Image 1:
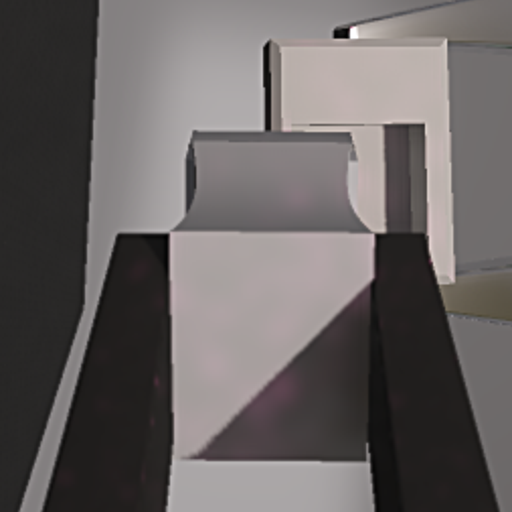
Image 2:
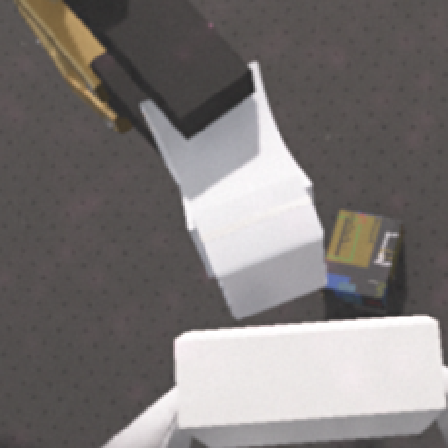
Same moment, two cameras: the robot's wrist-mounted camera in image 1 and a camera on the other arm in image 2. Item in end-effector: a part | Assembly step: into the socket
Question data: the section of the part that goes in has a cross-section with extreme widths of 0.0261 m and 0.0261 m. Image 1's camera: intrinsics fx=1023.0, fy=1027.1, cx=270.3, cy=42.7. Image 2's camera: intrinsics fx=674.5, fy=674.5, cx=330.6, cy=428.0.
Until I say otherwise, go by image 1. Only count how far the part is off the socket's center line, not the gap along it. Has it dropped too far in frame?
Yes
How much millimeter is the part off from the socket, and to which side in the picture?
19.3 mm to the left
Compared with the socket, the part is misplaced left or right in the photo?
Left
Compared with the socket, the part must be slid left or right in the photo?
Right
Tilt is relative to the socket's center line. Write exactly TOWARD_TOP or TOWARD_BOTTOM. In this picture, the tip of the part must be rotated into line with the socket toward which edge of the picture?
TOWARD_BOTTOM
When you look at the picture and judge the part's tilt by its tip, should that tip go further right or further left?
The tip should go further left.
